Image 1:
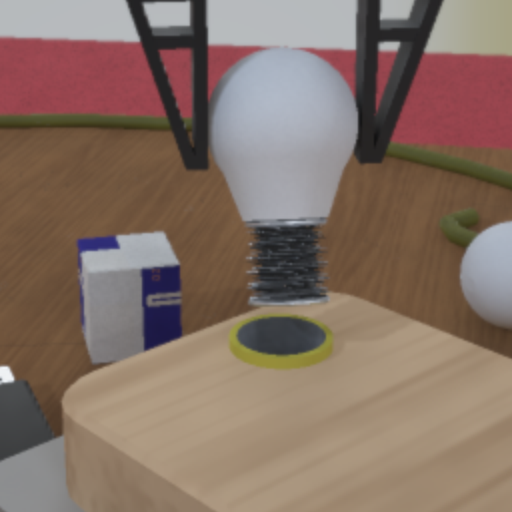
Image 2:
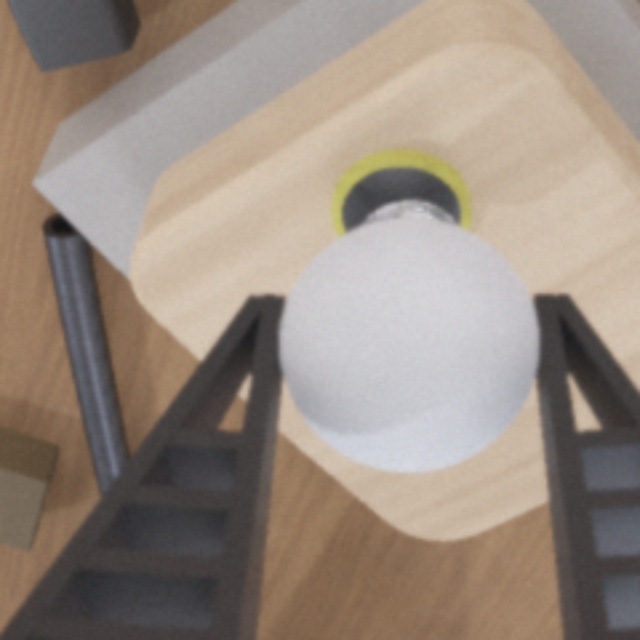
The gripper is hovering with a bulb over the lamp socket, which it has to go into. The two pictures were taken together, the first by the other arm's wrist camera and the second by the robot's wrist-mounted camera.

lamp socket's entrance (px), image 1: (281, 335)
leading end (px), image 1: (289, 303)
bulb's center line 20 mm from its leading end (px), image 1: (283, 182)
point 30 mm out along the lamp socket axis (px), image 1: (282, 164)
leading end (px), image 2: (410, 253)
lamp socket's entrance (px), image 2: (401, 215)
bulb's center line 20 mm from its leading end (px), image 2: (409, 310)
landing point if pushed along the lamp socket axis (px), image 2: (410, 222)
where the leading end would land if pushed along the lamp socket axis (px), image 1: (288, 337)
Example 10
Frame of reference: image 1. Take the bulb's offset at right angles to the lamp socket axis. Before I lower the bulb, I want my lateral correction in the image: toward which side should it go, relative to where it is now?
The left.
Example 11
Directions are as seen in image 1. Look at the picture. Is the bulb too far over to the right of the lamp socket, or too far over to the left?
right
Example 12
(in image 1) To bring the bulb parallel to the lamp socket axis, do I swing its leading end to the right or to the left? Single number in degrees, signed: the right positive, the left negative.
-3
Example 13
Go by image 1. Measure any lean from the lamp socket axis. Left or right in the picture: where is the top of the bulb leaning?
Left
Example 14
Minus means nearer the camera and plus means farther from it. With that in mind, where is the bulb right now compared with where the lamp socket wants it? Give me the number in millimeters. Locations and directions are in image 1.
-0.9 mm
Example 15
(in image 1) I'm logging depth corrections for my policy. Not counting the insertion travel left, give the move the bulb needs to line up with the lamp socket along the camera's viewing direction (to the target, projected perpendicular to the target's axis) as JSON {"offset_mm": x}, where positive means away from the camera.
{"offset_mm": 0.9}
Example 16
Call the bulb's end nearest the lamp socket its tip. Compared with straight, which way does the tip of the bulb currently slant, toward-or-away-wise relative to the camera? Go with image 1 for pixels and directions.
Toward the camera
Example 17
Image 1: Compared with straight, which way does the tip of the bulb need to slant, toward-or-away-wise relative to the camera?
Away from the camera
